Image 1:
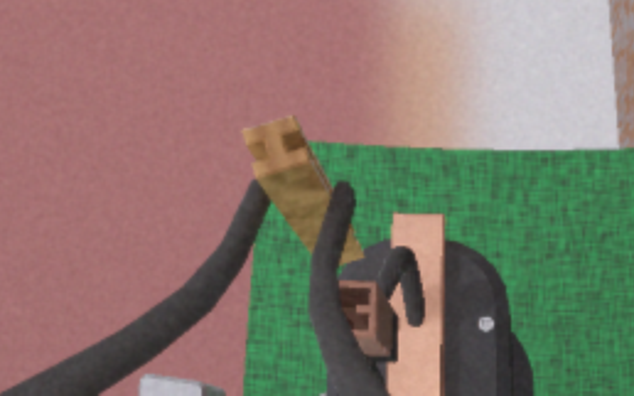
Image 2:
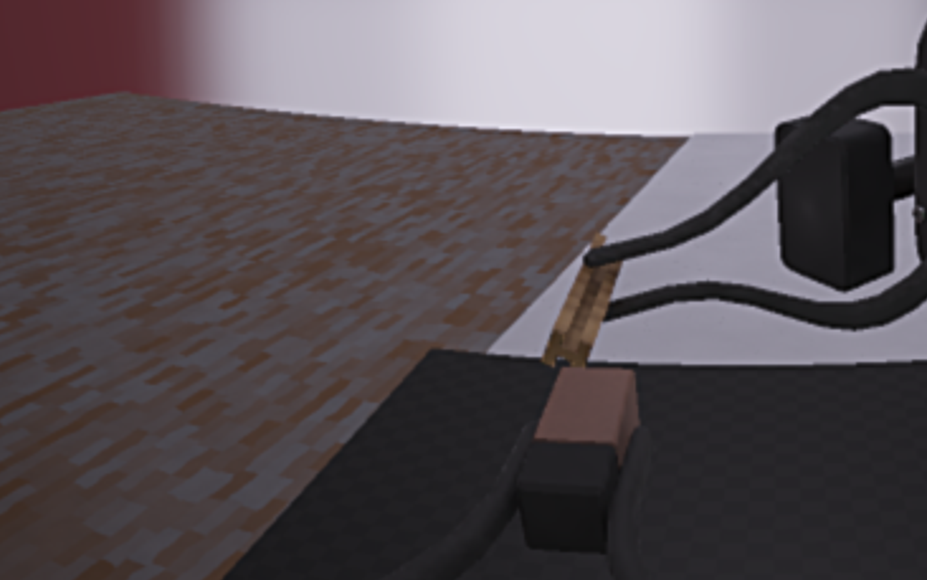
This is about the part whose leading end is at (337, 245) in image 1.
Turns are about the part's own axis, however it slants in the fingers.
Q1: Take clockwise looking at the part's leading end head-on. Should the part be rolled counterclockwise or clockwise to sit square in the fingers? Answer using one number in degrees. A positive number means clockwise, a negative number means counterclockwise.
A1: -22.9

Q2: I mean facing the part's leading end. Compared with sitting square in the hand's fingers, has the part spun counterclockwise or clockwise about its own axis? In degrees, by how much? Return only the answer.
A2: 22.9 degrees clockwise

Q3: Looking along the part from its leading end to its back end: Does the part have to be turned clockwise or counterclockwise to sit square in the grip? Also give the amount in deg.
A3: 22.9 degrees counterclockwise
